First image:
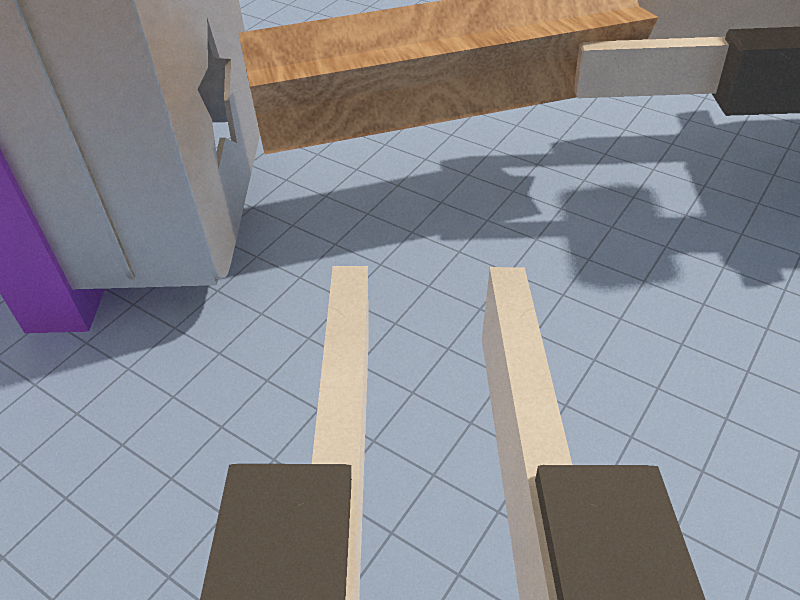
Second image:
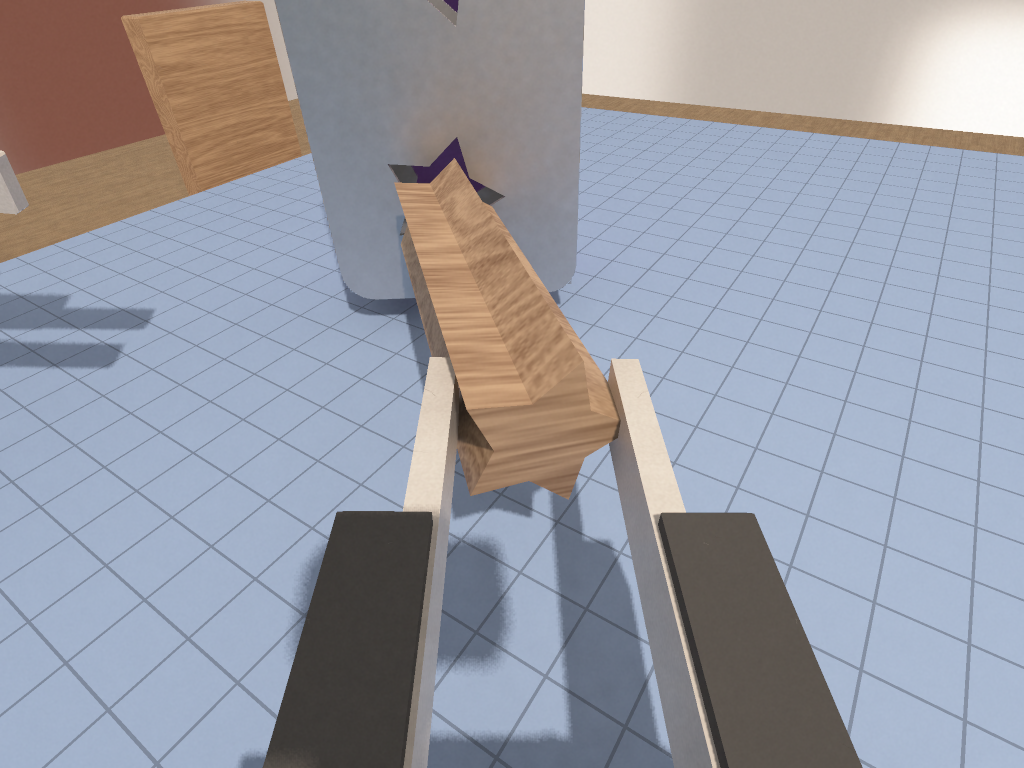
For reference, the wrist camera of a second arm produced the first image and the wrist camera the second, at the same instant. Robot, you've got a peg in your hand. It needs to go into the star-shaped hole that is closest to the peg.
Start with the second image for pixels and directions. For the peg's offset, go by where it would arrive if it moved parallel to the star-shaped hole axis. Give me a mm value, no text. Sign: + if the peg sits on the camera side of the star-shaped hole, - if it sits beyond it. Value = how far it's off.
-0.7

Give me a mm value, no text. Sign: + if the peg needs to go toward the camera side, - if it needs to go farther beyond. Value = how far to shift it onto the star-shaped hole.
0.7

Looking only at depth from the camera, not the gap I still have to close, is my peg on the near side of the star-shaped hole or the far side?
It's on the far side.

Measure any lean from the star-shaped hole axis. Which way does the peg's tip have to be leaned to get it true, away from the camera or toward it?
Toward

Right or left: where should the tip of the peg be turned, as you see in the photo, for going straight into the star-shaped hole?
right

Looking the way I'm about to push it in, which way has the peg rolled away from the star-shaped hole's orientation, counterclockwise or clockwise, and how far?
Clockwise, 3°.
